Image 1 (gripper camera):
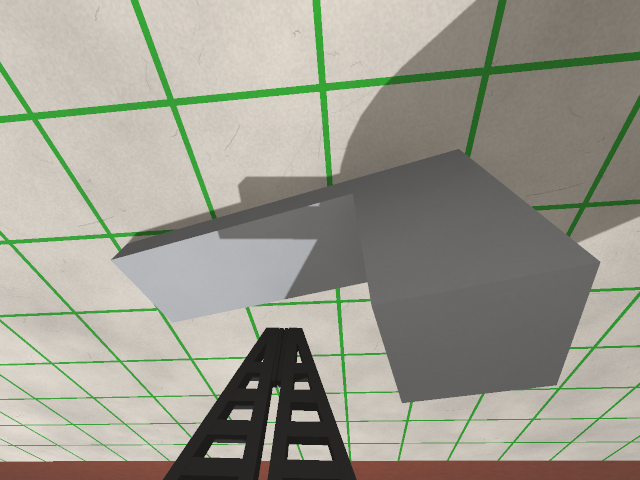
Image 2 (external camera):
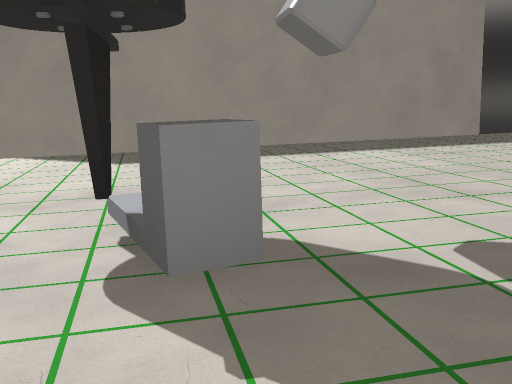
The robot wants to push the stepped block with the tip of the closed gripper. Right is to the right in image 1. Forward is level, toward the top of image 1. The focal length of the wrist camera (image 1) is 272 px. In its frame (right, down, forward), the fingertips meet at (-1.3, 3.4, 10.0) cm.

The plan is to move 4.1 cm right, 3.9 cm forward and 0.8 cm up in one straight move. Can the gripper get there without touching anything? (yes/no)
no

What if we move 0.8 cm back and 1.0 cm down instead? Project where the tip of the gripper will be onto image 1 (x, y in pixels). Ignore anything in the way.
(289, 323)
